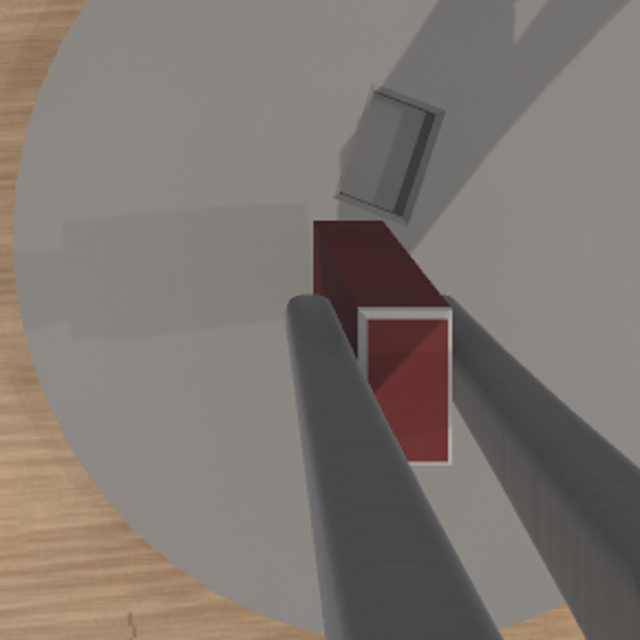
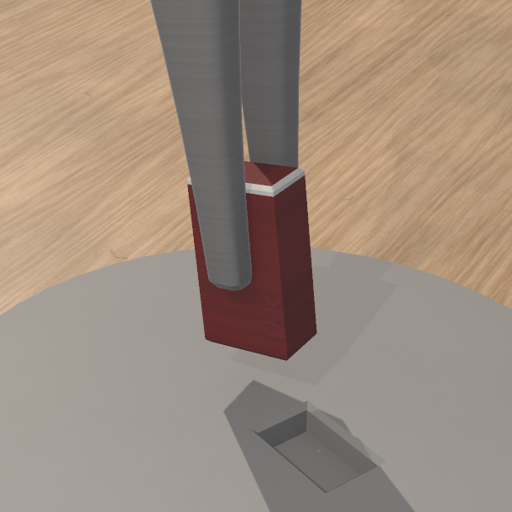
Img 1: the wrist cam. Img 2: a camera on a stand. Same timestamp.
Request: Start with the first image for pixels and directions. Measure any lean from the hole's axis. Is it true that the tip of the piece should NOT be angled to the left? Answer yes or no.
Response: no
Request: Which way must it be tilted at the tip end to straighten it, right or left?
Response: left
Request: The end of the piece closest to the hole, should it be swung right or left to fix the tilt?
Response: It should be swung left.
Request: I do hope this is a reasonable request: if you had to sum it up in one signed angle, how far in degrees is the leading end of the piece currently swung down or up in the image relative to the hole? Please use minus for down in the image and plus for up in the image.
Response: +7°
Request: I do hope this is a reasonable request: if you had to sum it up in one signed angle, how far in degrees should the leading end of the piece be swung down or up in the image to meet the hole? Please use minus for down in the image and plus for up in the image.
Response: -7°
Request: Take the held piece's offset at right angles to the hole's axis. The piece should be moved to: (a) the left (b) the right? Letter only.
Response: b
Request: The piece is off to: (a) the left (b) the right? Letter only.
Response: a
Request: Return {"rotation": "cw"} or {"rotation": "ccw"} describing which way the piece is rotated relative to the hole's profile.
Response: {"rotation": "ccw"}
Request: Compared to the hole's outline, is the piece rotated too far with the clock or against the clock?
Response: against
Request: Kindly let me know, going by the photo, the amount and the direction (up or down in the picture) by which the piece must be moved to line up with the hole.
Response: Up, 17.5 mm
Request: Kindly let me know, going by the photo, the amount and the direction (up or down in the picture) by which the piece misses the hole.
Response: Down, 17.5 mm
